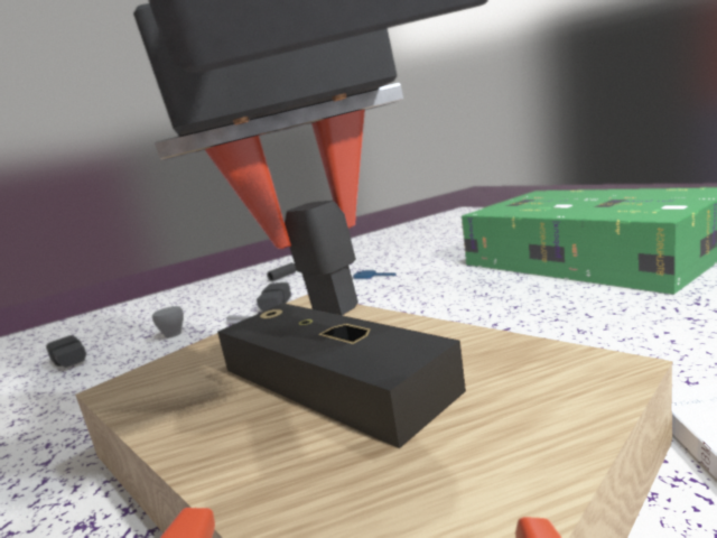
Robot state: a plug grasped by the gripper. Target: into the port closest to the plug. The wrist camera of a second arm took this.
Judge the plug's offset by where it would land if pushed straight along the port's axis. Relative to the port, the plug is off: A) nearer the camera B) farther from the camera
A

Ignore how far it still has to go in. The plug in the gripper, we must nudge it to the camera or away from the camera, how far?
Away from the camera, 3.8 mm.

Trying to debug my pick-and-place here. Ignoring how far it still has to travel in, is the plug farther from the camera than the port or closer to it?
Closer

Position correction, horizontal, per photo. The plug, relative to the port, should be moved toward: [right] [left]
Right

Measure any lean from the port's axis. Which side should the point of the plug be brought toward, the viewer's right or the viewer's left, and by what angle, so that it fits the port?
The viewer's left, 4.6°

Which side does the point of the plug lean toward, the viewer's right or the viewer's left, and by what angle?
The viewer's right, 4.6°
